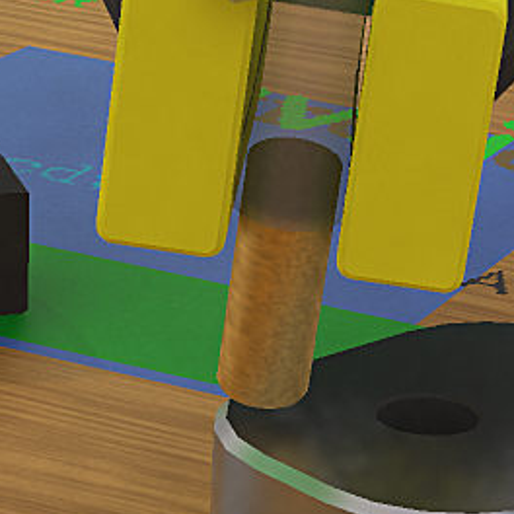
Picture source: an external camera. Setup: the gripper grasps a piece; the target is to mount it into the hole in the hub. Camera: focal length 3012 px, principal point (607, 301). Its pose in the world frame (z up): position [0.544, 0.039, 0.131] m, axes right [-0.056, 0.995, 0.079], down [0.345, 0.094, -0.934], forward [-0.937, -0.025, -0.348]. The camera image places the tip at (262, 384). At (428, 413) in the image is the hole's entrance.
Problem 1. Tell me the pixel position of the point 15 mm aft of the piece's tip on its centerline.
(289, 198)
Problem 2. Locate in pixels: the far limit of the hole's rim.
(428, 394)
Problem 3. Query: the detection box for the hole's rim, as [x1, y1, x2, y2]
[377, 393, 479, 433]
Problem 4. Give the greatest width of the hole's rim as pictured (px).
102
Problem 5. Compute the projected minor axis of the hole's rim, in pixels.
39
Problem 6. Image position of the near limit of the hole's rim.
(429, 433)
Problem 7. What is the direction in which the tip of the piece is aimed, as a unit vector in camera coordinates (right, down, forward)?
[-0.18, 0.84, 0.51]
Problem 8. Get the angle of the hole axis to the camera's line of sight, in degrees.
67
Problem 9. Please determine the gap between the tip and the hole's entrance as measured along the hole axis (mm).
2
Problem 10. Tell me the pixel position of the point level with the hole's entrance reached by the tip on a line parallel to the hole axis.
(261, 414)
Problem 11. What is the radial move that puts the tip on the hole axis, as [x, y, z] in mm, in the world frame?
[-2.9, 11.4, 0.0]
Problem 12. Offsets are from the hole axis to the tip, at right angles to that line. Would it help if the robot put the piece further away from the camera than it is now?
Yes
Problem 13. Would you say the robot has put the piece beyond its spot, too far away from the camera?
No
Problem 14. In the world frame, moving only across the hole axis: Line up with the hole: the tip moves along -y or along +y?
+y
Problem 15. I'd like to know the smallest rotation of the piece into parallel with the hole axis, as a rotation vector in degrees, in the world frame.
[7, -10, 0]
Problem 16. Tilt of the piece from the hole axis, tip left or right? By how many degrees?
5 degrees left
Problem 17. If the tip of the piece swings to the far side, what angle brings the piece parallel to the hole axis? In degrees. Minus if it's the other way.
-11
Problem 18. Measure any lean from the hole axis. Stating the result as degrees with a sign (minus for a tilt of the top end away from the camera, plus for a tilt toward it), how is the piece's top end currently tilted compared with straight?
+11°
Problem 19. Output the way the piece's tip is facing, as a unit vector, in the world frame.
[-0.17, -0.11, -0.98]
